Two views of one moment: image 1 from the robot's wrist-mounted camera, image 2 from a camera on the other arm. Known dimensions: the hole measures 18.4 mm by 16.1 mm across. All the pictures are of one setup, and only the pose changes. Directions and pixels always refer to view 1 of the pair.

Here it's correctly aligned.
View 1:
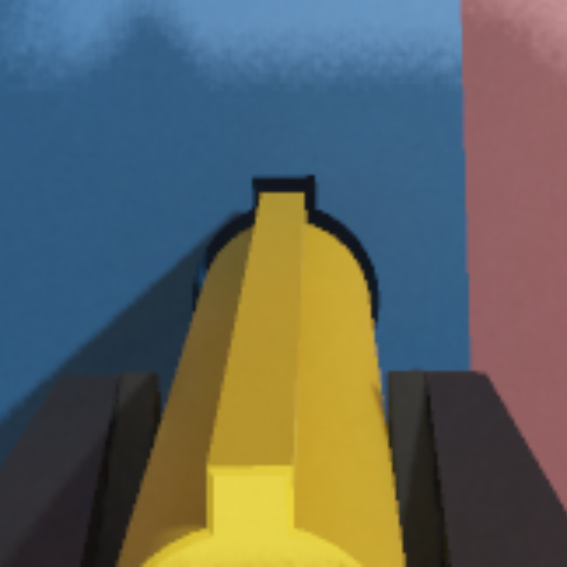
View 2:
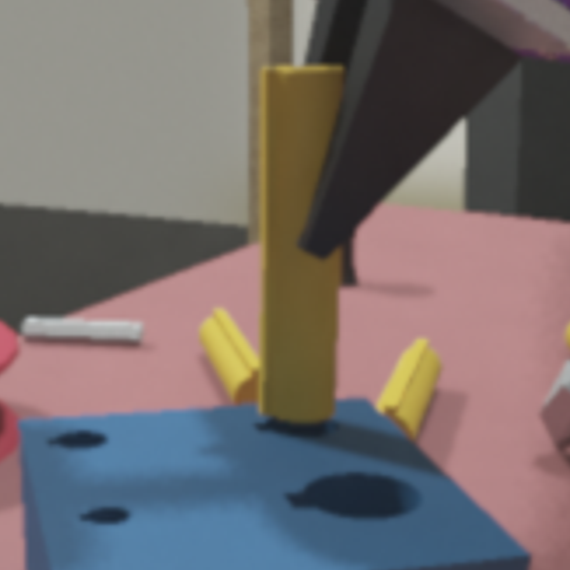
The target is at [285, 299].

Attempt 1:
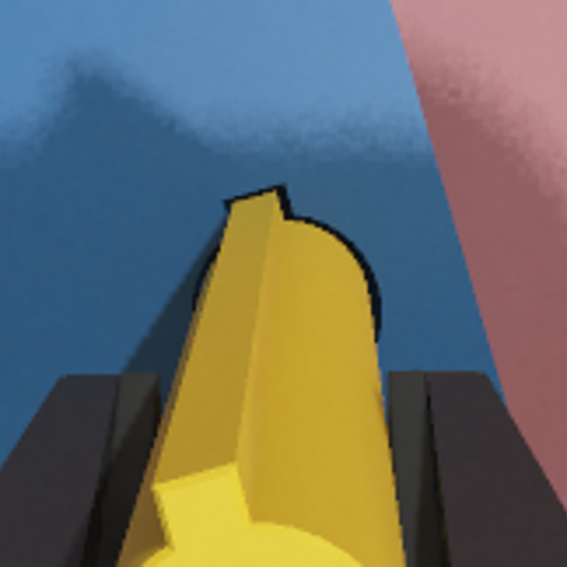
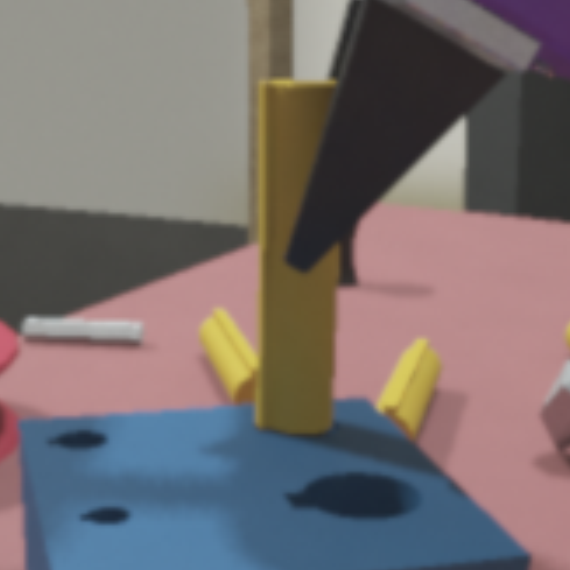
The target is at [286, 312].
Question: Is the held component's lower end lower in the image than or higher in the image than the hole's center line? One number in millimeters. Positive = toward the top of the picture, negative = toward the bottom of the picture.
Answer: 0.5
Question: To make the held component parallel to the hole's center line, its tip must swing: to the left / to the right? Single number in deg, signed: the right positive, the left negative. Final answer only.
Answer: 0
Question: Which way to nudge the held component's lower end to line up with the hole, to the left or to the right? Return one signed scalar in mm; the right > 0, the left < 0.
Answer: 0.1
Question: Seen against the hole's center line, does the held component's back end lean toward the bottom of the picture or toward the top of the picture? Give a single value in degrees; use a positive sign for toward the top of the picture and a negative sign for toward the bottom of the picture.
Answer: 0
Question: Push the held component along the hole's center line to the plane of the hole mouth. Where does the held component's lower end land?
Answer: [285, 306]

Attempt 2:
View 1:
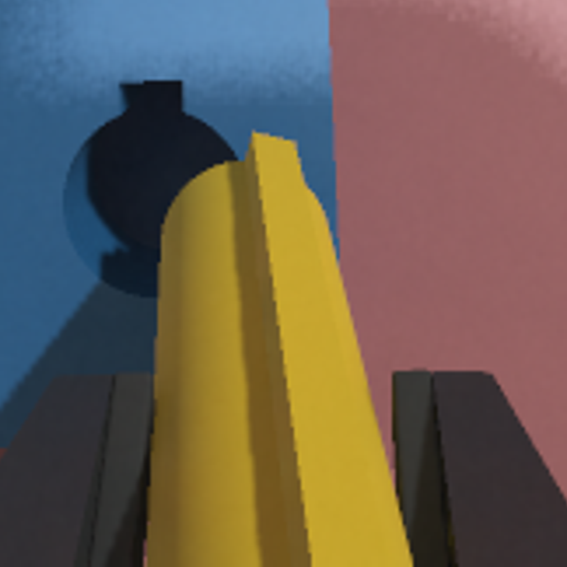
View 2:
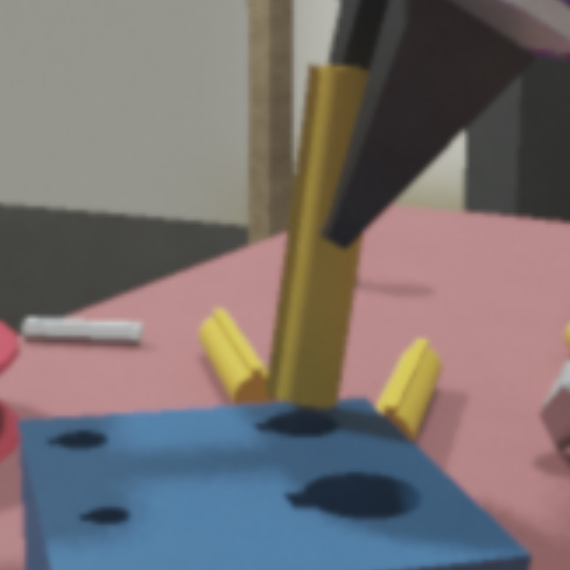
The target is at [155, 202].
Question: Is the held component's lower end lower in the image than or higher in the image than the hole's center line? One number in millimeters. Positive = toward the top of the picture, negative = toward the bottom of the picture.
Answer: -2.9
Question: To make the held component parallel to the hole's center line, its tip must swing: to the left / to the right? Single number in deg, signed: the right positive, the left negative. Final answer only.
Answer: 4
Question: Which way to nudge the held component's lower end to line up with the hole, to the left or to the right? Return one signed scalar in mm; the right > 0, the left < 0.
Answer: -7.9
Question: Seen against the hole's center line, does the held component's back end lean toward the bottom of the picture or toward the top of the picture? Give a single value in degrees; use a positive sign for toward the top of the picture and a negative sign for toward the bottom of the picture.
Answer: -8
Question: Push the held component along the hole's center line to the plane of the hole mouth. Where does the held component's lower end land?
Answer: [246, 236]

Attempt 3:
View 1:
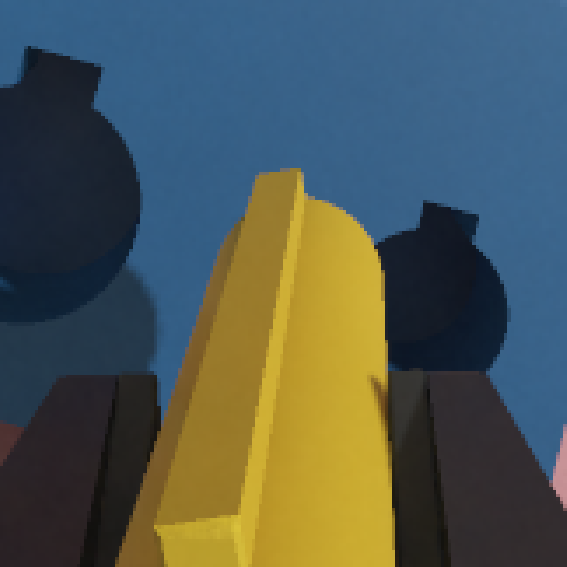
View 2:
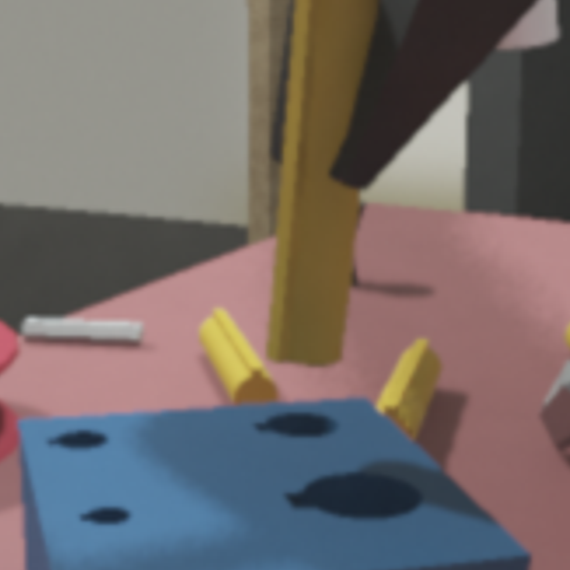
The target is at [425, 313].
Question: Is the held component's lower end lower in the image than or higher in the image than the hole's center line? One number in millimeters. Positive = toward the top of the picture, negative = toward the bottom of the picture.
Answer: 7.7
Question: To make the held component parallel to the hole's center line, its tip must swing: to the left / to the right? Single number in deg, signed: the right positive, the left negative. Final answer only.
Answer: -5
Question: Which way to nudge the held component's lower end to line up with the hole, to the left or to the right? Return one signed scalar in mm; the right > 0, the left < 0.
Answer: 13.0
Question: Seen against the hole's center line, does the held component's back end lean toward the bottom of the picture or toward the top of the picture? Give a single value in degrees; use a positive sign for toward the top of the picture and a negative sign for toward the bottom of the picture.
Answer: -2
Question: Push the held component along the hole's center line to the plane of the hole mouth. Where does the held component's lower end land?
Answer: [289, 232]

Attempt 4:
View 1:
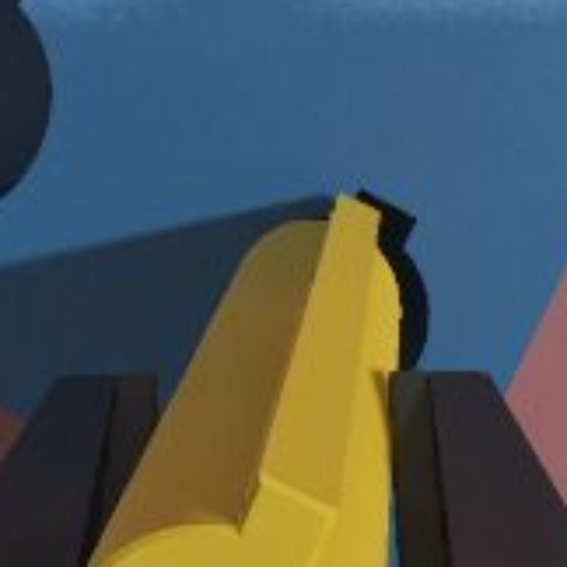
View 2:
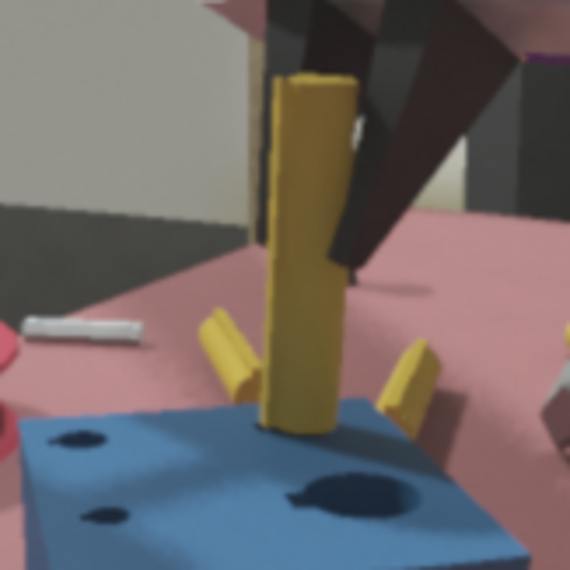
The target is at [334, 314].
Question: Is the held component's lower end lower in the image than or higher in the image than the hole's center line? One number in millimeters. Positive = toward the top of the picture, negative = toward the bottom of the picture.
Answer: 0.9
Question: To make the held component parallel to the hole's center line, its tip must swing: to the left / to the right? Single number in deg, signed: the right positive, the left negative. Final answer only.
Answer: -2
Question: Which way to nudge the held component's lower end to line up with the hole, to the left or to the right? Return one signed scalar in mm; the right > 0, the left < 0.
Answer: 1.6
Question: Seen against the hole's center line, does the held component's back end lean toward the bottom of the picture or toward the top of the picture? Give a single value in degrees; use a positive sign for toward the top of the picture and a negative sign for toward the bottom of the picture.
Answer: 0
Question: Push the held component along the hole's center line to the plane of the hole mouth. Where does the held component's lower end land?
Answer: [315, 302]
